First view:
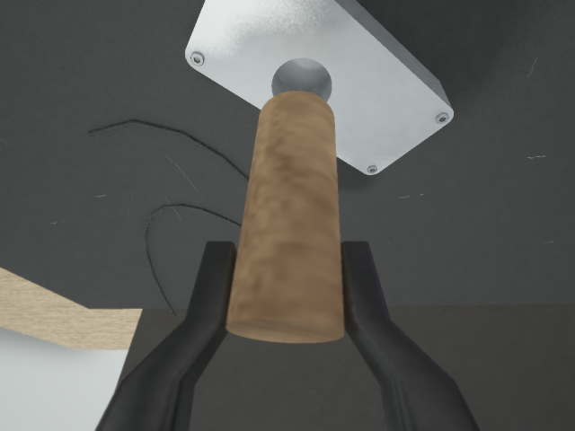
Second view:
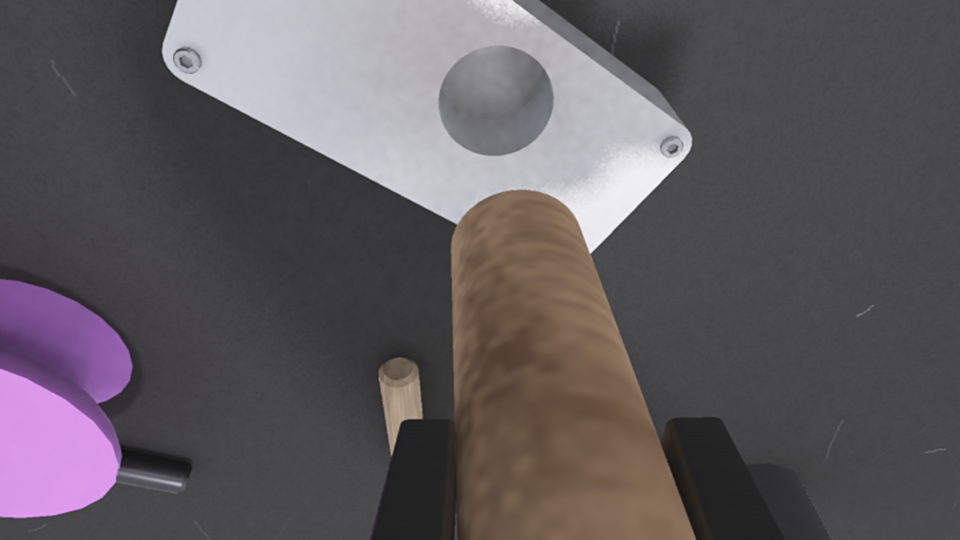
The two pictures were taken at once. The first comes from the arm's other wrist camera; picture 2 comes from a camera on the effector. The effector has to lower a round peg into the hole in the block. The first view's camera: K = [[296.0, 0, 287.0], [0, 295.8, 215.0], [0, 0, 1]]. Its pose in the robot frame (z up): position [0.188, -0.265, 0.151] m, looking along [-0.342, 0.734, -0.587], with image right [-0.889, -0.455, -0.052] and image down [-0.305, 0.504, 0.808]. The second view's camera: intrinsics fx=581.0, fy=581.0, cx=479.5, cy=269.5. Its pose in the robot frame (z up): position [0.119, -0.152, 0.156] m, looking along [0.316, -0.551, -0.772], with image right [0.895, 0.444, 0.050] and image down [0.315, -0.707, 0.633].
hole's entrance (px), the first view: (301, 88)
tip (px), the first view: (296, 124)
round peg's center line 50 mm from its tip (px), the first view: (288, 259)
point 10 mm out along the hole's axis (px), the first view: (301, 101)
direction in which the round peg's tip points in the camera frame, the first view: [0.06, -0.85, 0.53]
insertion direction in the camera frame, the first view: [0.05, -0.81, 0.59]
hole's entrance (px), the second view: (496, 104)
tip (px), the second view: (516, 248)
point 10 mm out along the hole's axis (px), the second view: (499, 122)
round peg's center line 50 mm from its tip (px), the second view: (558, 467)
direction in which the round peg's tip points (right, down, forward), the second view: [-0.05, -0.58, 0.81]
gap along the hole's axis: 4.13 cm
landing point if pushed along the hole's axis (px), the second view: (500, 148)
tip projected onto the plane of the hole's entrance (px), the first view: (299, 62)
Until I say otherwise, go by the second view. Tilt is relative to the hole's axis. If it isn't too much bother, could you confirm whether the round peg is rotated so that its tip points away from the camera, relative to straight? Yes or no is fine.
Yes
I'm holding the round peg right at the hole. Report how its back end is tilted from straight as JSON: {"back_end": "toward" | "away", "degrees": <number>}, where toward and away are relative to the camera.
{"back_end": "toward", "degrees": 4}
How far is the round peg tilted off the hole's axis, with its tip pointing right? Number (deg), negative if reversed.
-1
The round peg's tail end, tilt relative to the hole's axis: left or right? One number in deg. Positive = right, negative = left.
1
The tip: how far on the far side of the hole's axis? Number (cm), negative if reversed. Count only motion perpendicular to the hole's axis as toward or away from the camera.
1.17
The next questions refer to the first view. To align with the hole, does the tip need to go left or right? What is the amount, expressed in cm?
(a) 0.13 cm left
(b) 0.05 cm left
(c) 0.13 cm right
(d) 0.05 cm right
c
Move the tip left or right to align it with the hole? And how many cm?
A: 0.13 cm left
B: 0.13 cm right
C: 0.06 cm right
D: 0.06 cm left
B
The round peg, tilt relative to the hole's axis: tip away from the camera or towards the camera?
towards
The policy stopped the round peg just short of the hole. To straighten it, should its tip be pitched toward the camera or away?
Its tip should be pitched away from the camera.
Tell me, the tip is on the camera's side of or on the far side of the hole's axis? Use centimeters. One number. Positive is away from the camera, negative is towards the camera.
-1.16
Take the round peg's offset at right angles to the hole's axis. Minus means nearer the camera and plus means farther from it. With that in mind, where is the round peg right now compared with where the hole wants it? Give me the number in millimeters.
-11.6 mm
